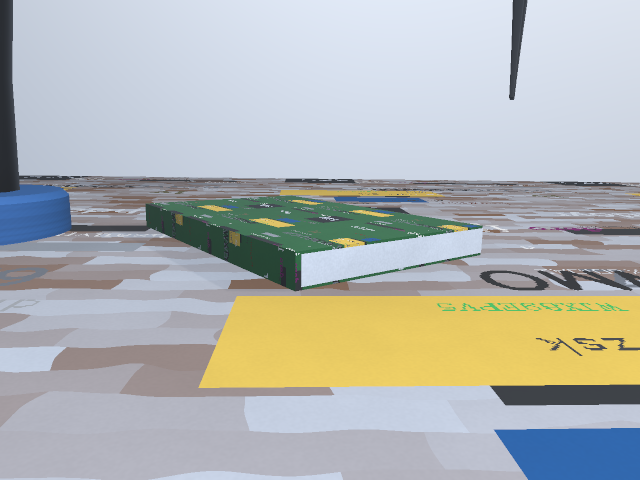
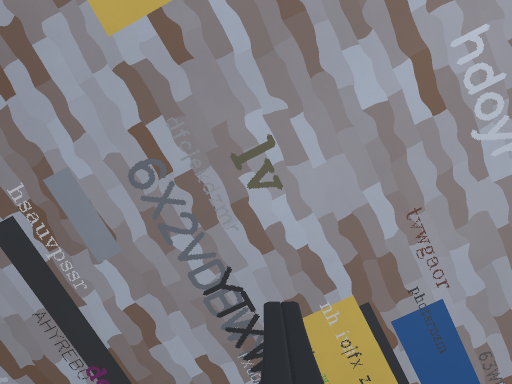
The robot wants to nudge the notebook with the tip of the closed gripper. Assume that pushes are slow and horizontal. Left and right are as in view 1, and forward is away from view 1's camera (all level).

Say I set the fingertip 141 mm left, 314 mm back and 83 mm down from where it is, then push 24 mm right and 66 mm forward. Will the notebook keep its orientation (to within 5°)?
No.
